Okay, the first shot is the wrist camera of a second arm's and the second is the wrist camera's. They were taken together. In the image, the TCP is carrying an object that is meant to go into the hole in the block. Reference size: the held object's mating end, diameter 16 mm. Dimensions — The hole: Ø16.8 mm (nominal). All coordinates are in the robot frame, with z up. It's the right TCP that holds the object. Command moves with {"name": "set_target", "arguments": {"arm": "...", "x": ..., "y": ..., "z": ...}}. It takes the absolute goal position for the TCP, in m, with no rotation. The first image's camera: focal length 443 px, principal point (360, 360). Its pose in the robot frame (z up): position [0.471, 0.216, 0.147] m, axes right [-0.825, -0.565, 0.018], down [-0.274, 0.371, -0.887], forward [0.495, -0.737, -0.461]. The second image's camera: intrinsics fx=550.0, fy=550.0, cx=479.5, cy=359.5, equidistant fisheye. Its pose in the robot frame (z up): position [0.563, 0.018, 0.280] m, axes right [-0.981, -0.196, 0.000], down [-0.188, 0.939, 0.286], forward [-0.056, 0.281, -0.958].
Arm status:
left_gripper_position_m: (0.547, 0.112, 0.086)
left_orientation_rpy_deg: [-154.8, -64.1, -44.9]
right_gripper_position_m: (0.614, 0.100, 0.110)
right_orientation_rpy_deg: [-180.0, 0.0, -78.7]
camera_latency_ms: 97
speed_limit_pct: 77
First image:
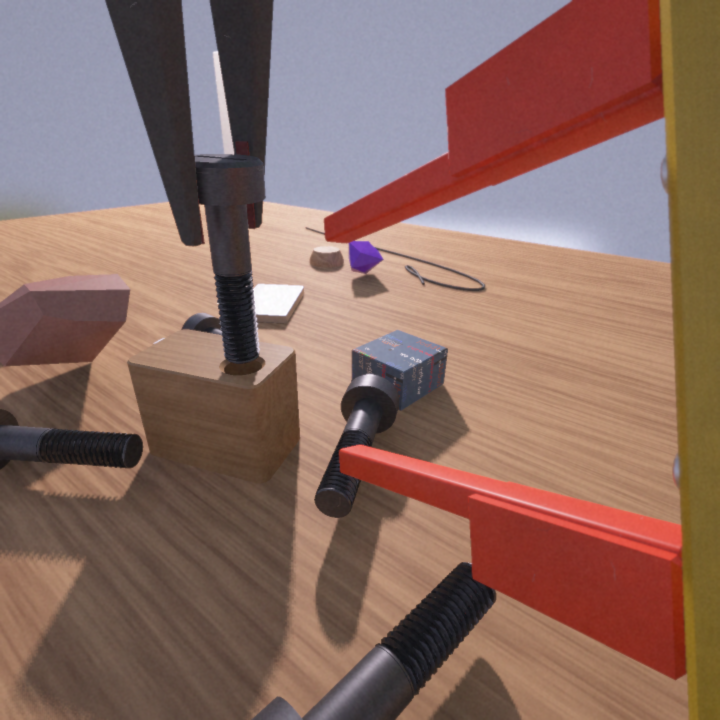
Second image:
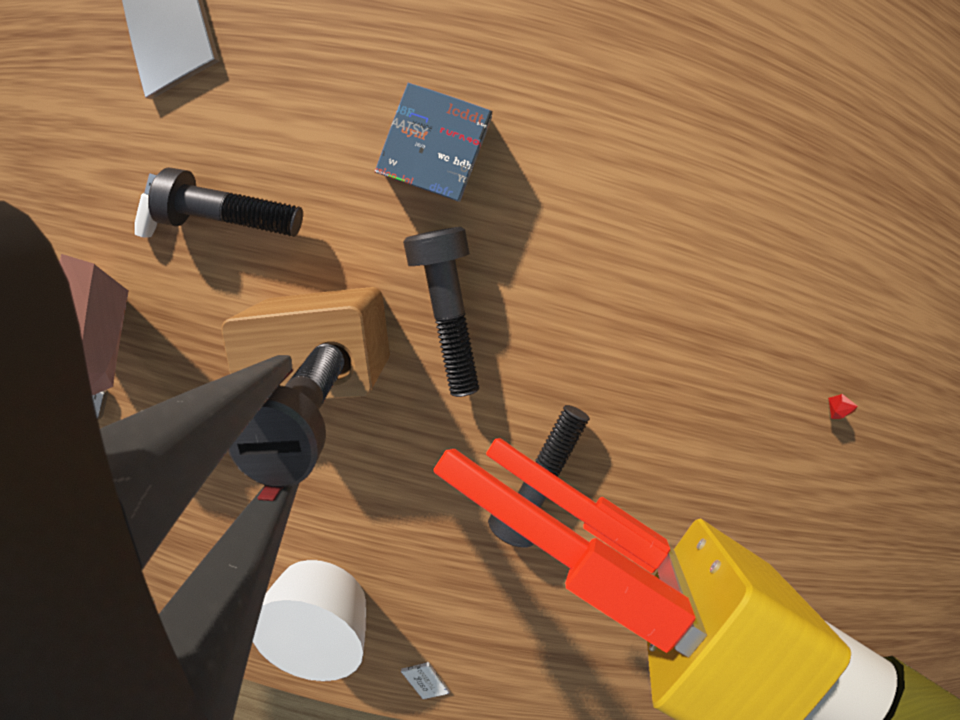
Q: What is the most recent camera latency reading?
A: 97 ms
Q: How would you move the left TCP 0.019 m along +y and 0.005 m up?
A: {"name": "set_target", "arguments": {"arm": "left", "x": 0.547, "y": 0.131, "z": 0.091}}
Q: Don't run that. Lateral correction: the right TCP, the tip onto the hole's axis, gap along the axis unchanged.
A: {"name": "set_target", "arguments": {"arm": "right", "x": 0.612, "y": 0.102, "z": 0.110}}
